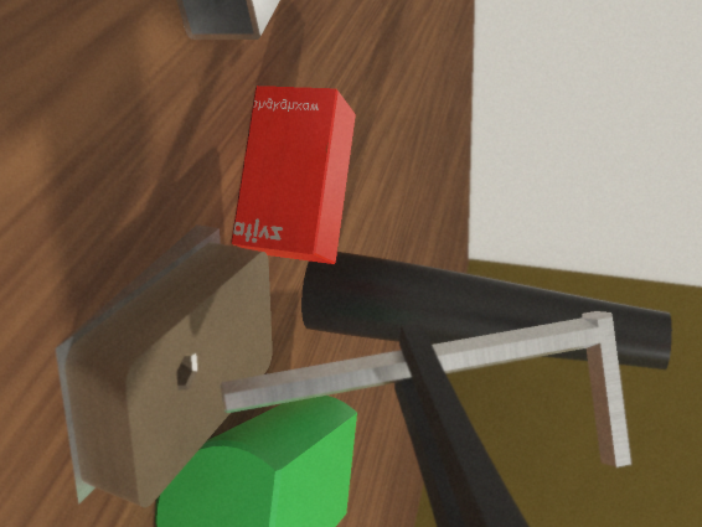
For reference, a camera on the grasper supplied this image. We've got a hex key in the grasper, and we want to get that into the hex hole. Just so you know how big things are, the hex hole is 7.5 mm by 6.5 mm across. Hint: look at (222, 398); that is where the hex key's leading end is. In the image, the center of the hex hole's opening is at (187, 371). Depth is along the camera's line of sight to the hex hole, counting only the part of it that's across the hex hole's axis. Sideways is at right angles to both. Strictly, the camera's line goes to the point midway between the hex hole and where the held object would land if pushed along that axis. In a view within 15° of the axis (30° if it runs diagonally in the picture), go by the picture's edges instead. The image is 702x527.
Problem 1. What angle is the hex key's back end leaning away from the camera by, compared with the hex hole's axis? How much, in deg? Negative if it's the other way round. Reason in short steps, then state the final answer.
If it were straight, the hex key would be seen about 64° from end-on
It's seen about 92° from end-on
Its back end leans 92 - 64 = 28° away from the camera, so its tip points towards the camera
So: 28

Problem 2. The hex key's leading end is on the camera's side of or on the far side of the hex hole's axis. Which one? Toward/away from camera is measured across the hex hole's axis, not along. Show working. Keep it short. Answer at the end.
Tip at (222, 398), hex hole at (187, 371)
Gap along the axis ≈ 11.7 mm
Pushed straight in, it lands at (175, 383)
Its miss has a component of 8.4 px towards the camera
Scale that way ≈ 2.24 px/mm
Offset = 8.4 / 2.24 = 3.8 mm
So: Camera's side

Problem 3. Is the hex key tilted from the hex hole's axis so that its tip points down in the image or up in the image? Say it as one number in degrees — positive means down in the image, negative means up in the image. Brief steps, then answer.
Tip at (222, 398)
50 mm back along its center line: (454, 356)
If it were straight, that would be at (471, 474)
The difference has a component of 115.6 px up in the image
At about 5.32 px/mm, that's 115.6 / 5.32 = 21.7 mm
Its back end leans asin(21.7 / 50) = 26° that way, so its tip points down in the image
So: 26

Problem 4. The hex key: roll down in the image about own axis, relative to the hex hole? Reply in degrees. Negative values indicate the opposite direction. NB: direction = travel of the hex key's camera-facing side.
-15
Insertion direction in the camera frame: [-0.86, -0.12, 0.50]
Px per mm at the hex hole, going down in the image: 4.7
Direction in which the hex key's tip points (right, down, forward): [-0.99, 0.15, -0.07]
